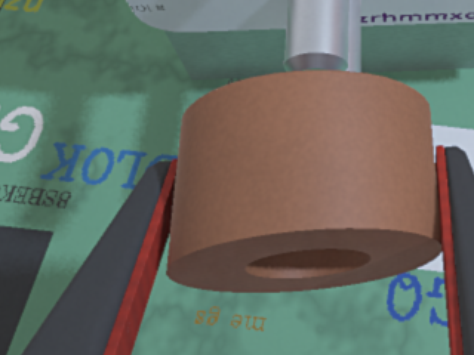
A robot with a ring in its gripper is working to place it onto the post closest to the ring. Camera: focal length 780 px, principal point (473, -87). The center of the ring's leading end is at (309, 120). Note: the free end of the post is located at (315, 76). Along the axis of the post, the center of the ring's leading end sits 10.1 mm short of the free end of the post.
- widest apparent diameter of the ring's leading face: 248 px
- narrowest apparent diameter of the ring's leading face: 90 px
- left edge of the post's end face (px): (294, 76)
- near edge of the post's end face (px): (316, 68)
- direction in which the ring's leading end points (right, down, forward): [-0.12, -0.81, 0.57]
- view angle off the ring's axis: 69 degrees
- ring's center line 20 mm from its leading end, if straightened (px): (303, 252)
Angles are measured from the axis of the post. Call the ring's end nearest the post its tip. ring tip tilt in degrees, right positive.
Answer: -2
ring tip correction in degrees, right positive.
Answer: 2
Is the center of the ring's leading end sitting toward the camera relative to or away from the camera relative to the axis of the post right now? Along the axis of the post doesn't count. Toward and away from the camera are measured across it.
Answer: toward
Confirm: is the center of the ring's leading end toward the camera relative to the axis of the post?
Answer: yes
